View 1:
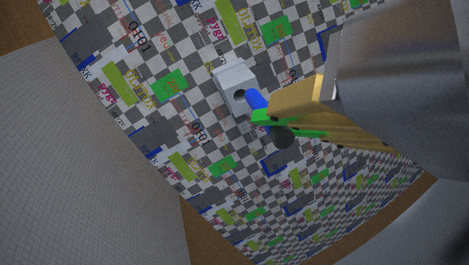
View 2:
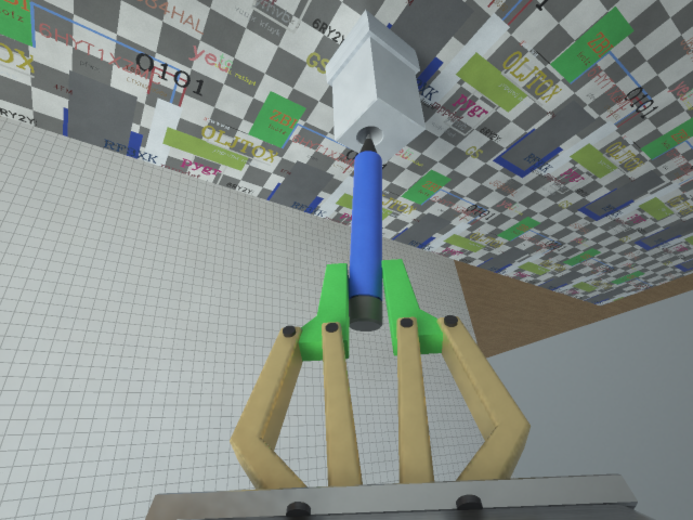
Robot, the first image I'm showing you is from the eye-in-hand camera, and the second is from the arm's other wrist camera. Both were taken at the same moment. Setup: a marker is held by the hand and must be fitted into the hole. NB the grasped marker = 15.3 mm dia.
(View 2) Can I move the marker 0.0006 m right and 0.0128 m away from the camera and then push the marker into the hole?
No. Tilt the marker's rear end 5° right and 4° away from the camera, pivoting on its leading end. Then make that move, and push it straight in.

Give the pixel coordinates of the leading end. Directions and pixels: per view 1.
(247,89)

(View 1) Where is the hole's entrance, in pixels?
(240,95)

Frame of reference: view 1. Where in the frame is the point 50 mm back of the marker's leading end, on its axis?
(259,105)

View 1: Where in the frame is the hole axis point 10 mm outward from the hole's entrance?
(242,99)

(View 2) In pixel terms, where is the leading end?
(368,135)

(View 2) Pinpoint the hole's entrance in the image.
(369,136)

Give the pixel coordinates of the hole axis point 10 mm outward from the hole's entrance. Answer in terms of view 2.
(371,148)

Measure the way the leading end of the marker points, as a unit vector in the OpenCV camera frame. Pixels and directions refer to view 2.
[0.05, -0.87, 0.49]

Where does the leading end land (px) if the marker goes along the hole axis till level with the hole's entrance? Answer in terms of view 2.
(367,121)

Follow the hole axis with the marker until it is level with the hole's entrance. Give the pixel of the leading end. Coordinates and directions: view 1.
(244,86)

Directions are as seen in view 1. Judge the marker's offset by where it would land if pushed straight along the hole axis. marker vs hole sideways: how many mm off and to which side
4.8 mm, right

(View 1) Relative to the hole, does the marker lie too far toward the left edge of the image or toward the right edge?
It lies too far toward the right edge.
